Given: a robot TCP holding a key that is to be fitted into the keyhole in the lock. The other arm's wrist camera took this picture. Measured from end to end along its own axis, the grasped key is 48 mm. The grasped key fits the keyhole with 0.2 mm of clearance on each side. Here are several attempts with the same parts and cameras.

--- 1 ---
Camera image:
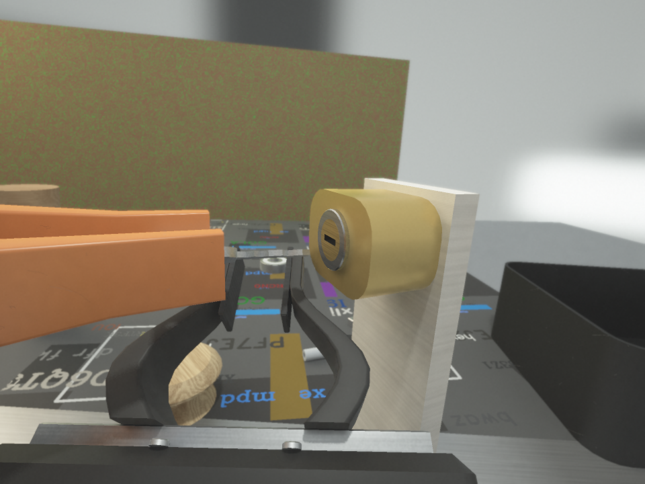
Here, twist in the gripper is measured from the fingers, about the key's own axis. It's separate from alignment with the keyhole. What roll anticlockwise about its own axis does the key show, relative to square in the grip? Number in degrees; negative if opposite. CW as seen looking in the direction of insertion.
23
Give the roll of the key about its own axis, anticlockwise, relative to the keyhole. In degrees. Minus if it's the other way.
23
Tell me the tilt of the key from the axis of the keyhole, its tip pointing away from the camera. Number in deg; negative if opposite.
-7
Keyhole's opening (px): [329, 240]
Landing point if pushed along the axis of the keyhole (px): [329, 251]
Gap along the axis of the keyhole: 8 mm

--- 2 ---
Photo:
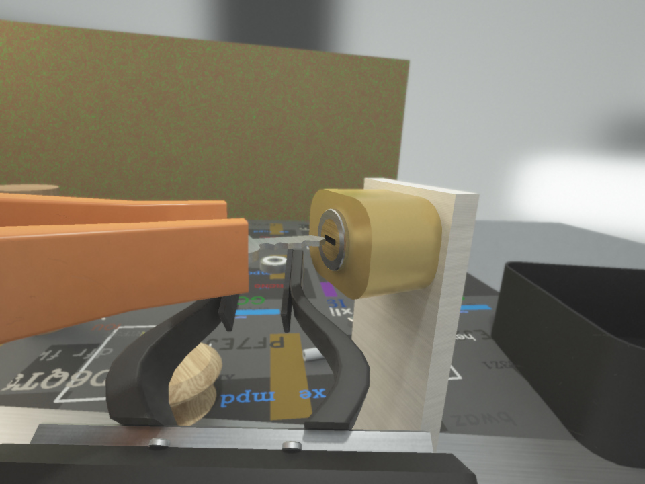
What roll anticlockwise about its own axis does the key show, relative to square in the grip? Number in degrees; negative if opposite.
0
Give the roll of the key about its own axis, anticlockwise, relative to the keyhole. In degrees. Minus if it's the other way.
0
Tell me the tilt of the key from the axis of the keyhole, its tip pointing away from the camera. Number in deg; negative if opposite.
0
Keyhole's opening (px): [329, 240]
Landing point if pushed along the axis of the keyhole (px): [329, 240]
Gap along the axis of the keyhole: 2 mm

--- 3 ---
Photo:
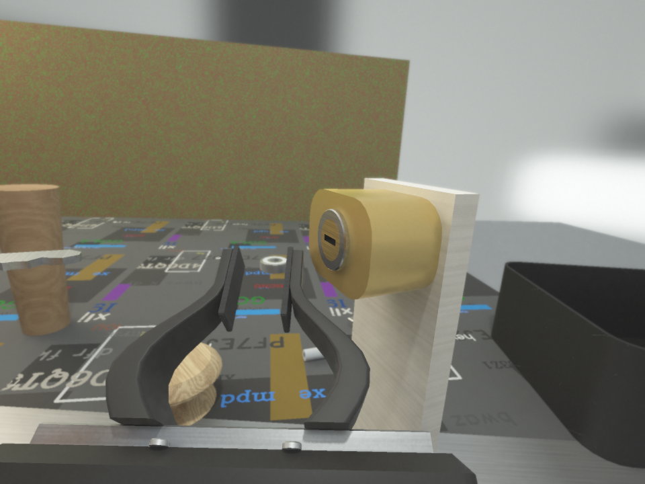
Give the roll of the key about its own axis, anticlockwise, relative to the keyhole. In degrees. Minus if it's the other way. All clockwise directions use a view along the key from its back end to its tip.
0
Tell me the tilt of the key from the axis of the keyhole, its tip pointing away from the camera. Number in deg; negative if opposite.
0
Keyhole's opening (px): [329, 240]
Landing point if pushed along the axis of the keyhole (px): [329, 239]
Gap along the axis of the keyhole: 70 mm

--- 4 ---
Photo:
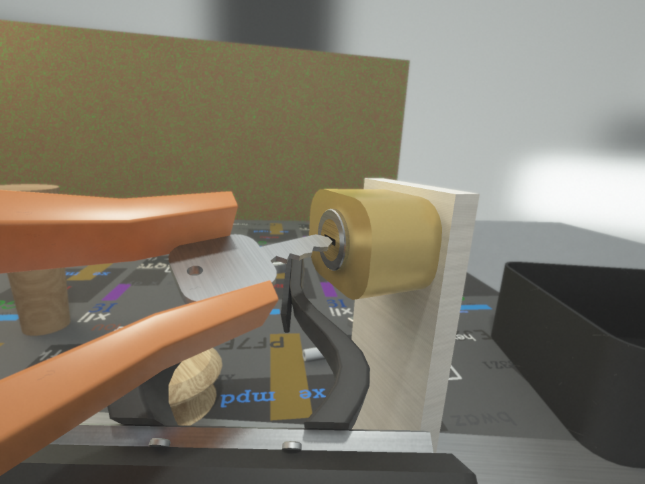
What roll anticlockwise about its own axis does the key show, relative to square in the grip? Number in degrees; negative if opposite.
23
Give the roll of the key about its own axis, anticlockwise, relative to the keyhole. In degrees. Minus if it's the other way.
-20
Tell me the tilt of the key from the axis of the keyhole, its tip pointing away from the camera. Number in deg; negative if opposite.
8
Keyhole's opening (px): [329, 240]
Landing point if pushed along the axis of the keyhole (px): [333, 241]
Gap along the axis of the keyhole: 1 mm

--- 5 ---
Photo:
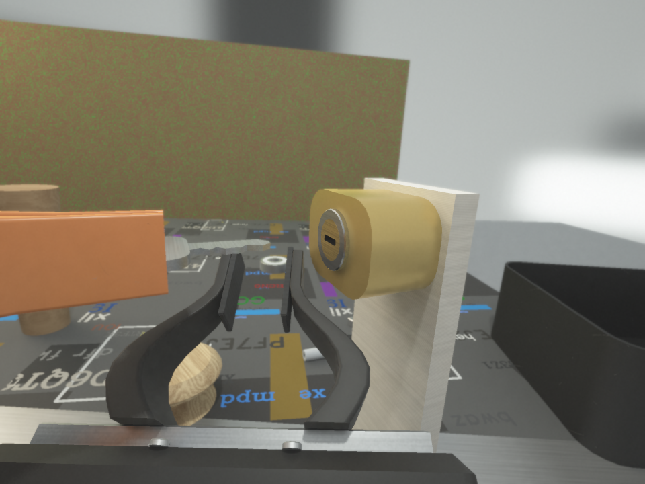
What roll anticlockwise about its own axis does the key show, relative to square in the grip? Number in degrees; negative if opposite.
-9
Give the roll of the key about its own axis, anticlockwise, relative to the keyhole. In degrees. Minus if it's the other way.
0
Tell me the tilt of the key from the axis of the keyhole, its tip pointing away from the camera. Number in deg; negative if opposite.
0
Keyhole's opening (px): [329, 240]
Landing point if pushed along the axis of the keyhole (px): [329, 240]
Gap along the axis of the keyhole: 21 mm

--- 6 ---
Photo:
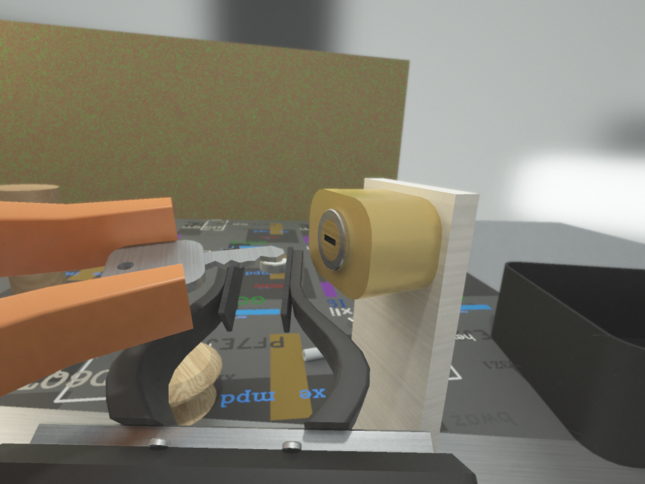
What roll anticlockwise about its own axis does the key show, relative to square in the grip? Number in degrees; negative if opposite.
11
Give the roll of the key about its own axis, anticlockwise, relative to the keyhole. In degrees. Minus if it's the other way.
-12
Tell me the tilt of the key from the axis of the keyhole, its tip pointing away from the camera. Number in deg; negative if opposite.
-5
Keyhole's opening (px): [329, 240]
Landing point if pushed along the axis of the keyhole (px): [332, 249]
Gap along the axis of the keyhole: 17 mm

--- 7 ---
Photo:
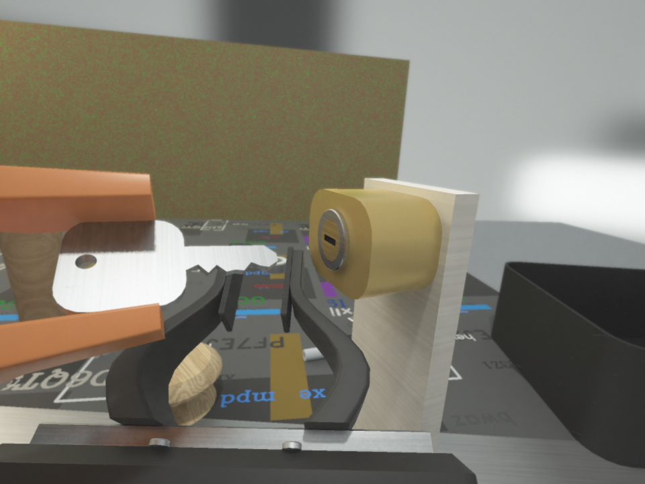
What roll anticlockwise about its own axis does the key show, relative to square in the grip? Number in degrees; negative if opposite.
19
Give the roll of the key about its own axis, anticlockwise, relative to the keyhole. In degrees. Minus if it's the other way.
-36
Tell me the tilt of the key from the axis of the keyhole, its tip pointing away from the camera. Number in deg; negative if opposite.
1
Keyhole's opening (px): [329, 240]
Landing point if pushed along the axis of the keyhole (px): [348, 252]
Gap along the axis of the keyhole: 23 mm

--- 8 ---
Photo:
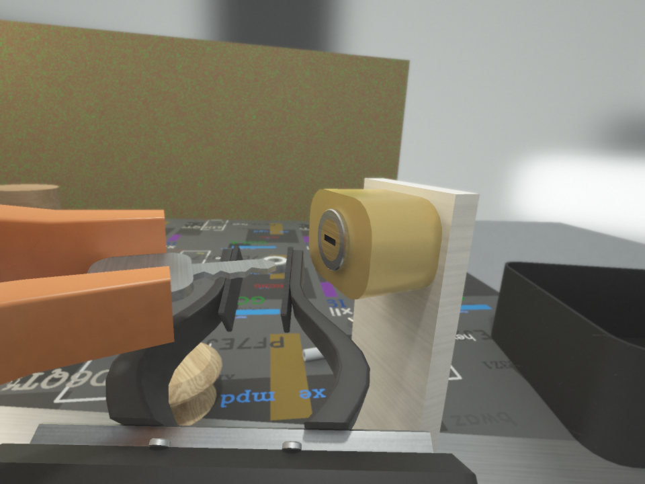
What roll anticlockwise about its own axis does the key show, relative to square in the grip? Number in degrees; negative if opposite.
9
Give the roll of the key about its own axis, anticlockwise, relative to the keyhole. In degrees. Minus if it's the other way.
-6
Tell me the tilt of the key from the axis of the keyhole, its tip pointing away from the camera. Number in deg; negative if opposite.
-2
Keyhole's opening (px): [329, 240]
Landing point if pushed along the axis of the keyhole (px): [335, 260]
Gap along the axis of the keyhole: 21 mm
